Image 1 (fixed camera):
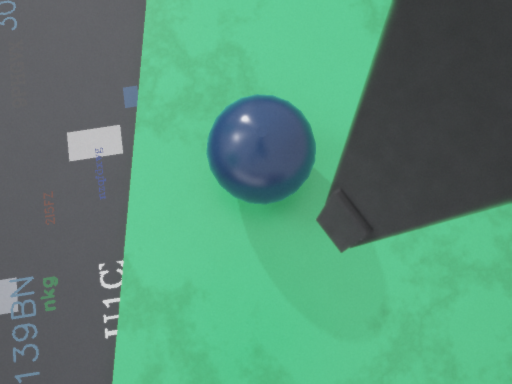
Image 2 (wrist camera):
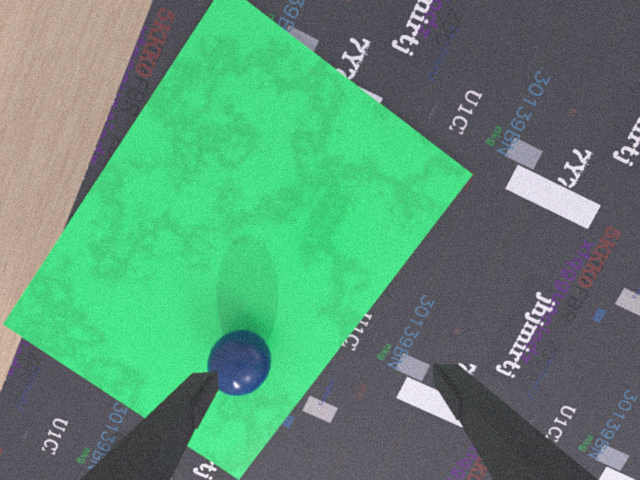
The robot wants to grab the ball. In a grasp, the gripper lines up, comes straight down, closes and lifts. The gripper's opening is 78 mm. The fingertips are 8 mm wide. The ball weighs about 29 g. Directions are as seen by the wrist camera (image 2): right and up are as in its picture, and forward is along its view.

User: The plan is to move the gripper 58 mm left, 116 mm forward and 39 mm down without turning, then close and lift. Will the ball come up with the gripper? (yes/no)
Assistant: yes
